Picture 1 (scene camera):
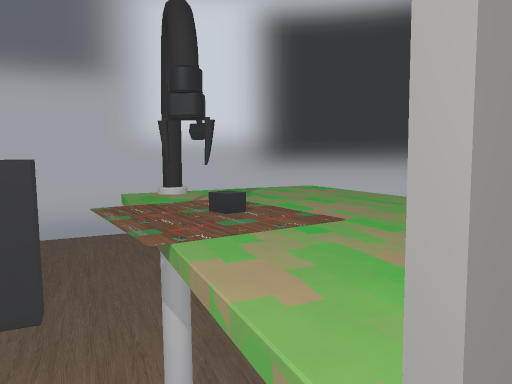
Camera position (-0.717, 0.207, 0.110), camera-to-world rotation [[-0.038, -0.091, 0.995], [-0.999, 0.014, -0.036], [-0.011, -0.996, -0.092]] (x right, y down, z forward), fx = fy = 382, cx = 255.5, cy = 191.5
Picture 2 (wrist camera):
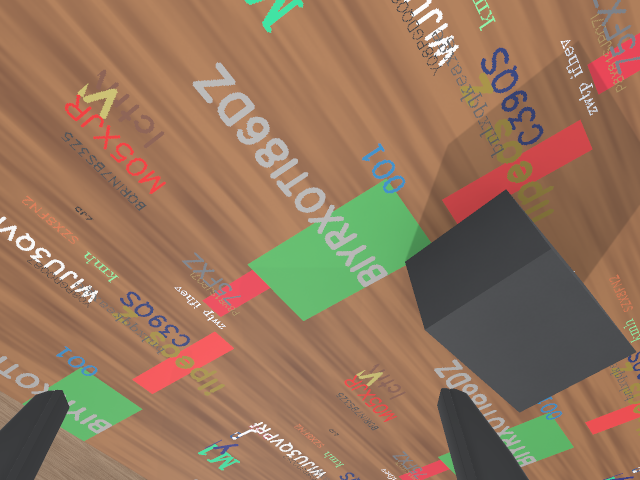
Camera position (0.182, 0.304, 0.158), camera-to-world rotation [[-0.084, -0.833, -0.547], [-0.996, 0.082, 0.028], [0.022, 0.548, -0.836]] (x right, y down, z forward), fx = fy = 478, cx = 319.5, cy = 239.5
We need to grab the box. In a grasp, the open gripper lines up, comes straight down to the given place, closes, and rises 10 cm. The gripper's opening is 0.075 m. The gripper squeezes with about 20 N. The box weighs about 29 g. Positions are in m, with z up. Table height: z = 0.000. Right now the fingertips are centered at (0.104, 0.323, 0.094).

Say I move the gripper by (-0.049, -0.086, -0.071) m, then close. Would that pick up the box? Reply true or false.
true

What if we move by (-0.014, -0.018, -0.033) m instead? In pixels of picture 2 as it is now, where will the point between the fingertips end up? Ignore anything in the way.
(337, 324)

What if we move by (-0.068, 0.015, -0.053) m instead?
(258, 403)

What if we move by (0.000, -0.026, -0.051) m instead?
(361, 246)

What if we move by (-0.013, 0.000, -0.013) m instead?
(268, 389)
